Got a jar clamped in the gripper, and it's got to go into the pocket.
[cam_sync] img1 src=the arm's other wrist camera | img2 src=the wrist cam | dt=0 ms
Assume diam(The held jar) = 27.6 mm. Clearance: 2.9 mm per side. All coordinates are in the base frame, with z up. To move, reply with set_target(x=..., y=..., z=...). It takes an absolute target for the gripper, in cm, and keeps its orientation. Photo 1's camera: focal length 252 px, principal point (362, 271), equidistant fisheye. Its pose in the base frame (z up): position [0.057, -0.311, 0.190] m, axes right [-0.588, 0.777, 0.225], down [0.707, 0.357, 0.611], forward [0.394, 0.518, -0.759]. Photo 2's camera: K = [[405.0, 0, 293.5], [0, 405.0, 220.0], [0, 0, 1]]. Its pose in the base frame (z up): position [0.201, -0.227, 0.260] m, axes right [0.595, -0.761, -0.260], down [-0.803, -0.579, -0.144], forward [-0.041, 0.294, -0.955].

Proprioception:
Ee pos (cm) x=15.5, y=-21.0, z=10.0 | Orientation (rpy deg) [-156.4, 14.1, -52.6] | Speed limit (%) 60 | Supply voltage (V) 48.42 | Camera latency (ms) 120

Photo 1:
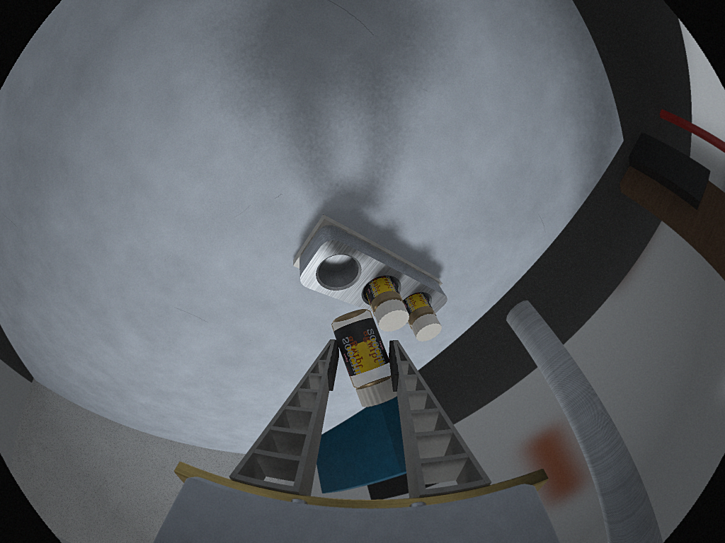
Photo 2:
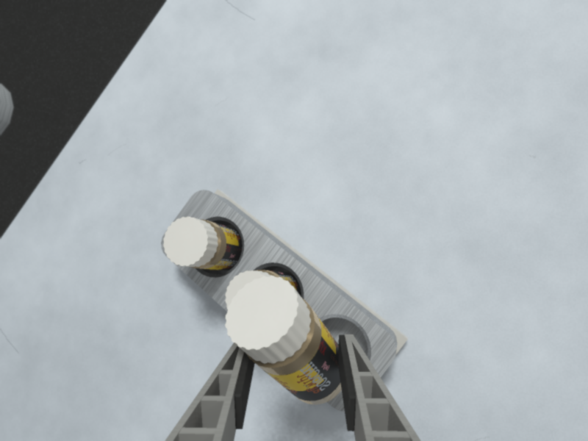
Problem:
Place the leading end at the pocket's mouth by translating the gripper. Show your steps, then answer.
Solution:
Now at x=15.5, y=-21.0, z=10.0
Move by x=0.2, y=0.1, z=-4.8
x: 15.5 + 0.2 = 15.7
y: -21.0 + 0.1 = -20.9
z: 10.0 - 4.8 = 5.2
So: set_target(x=15.7, y=-20.9, z=5.2)
